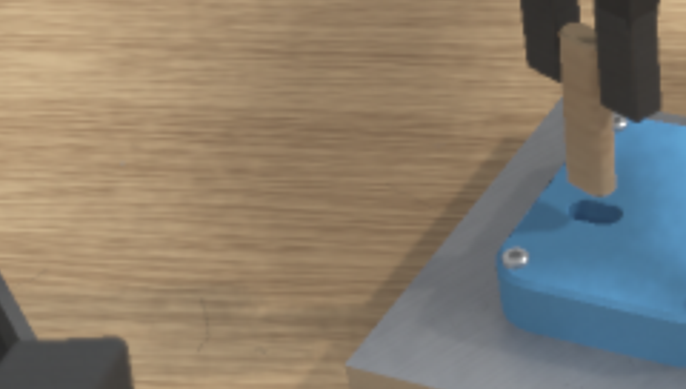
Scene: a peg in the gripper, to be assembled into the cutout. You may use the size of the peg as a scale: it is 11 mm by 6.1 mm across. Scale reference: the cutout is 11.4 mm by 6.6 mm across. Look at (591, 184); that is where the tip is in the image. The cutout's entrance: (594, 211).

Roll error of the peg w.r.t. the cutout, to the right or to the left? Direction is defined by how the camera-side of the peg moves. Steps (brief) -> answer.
Across its tip, its midline runs from (581, 189) to (600, 179)
Matched to the cutout, that would run from (586, 191) to (596, 177)
So it's rolled about 24° to the left
So: left
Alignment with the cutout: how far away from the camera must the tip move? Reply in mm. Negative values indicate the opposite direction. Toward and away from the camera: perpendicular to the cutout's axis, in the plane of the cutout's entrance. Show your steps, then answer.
Tip at (591, 184), cutout at (594, 211)
Gap along the axis ≈ 6.8 mm
Pushed straight in, it lands at (593, 212)
Its miss has a component of 0.6 px nearer to the camera
Scale that way ≈ 3.06 px/mm
Offset = 0.6 / 3.06 = 0.2 mm
So: 0.2
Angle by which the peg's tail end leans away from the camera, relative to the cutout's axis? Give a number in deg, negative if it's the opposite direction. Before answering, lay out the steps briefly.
If it were straight, the peg would be seen about 54° from end-on
It's seen about 56° from end-on
Its tail end leans 56 - 54 = 2° further from the camera, so its tip points nearer to the camera
So: 2
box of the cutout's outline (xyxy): [566, 199, 622, 224]
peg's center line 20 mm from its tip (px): (587, 95)
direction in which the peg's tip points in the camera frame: [0.01, 0.85, 0.53]
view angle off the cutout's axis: 53 degrees
